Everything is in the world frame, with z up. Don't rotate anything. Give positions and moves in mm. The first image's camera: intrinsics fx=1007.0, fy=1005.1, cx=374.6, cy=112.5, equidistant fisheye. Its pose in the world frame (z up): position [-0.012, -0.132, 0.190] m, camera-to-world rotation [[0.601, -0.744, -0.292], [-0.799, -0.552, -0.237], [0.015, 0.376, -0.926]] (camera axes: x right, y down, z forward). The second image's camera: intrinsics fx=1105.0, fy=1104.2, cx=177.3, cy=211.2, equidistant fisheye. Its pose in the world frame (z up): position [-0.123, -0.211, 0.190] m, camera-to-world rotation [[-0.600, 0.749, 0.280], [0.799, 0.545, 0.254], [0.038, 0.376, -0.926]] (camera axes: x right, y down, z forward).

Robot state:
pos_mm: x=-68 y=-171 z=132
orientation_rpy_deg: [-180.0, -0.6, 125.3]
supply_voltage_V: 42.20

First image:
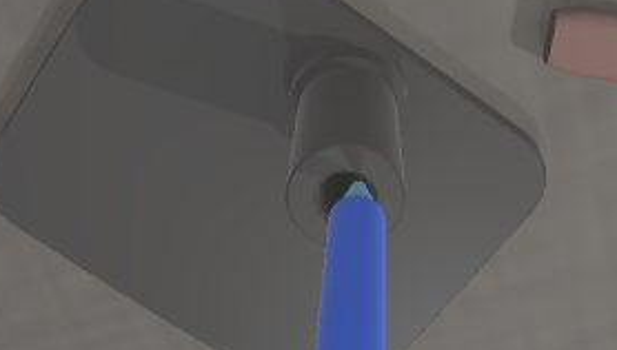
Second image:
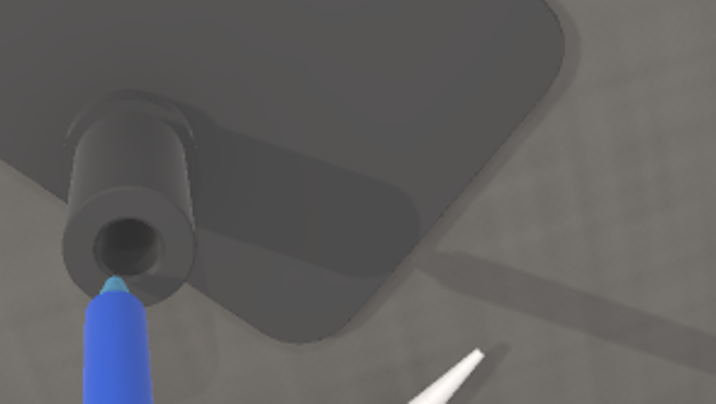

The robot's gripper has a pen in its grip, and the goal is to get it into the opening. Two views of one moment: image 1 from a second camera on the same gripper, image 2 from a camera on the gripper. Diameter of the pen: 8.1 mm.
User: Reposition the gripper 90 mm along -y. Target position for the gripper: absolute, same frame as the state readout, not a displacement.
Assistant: x=-68 y=-261 z=132
